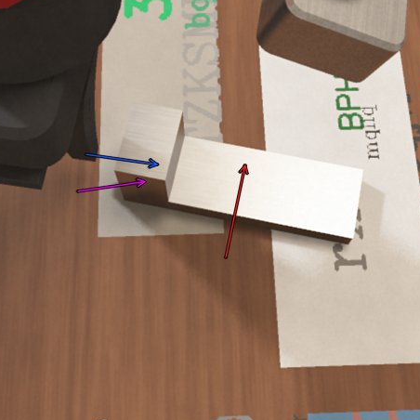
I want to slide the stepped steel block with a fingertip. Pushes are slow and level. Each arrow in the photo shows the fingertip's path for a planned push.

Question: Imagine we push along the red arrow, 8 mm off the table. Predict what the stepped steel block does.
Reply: It slides, and turns counterclockwise by about 35° (seen from above).
